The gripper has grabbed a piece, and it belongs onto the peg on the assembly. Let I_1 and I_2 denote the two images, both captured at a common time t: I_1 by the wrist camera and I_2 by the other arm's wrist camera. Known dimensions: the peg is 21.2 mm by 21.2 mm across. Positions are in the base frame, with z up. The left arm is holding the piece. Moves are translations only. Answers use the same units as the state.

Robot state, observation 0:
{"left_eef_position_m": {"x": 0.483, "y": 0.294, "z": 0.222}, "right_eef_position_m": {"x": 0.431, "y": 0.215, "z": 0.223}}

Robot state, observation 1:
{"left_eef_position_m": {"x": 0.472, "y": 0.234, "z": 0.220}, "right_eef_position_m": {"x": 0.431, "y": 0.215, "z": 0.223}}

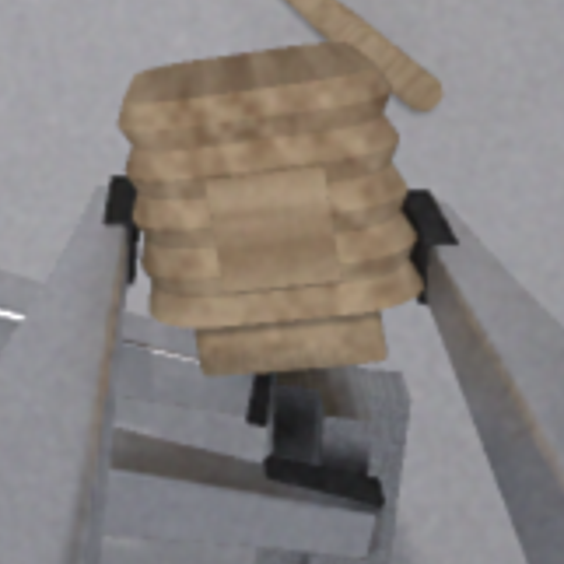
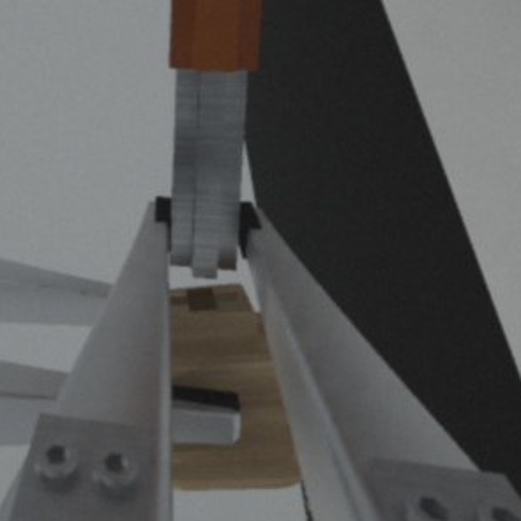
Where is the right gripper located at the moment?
{"x": 0.431, "y": 0.215, "z": 0.223}
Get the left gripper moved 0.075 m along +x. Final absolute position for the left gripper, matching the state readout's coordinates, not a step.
{"x": 0.547, "y": 0.234, "z": 0.220}
